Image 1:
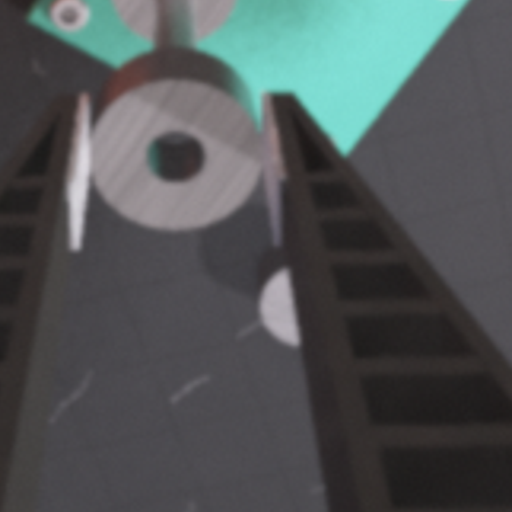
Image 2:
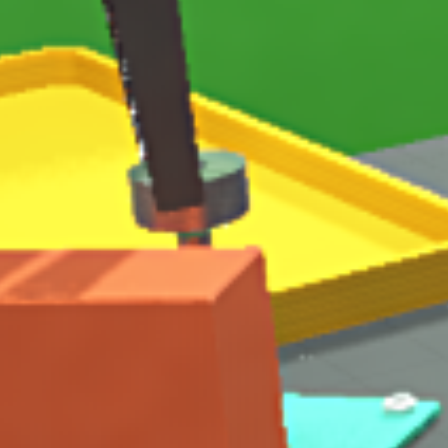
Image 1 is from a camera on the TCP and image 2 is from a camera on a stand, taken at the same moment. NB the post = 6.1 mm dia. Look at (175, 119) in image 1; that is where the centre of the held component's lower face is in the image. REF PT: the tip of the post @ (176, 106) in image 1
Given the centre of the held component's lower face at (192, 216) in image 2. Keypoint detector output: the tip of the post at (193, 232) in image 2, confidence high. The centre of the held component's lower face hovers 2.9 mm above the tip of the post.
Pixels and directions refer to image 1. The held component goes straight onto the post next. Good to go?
Yes. It's lined up and straight, so guide it straight on.

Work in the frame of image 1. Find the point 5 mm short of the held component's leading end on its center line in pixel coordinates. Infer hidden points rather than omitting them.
(175, 141)

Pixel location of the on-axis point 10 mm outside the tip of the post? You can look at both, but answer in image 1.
(177, 149)

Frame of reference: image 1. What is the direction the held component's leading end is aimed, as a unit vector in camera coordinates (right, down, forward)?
[-0.01, -0.42, 0.91]

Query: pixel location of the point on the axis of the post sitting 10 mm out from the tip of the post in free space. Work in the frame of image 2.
(186, 174)

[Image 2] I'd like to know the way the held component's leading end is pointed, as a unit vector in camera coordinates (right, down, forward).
[0.07, 0.94, 0.35]

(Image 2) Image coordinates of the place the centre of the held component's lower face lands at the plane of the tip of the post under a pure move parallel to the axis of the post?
(194, 232)

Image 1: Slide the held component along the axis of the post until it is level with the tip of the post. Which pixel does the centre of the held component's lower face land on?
(174, 107)
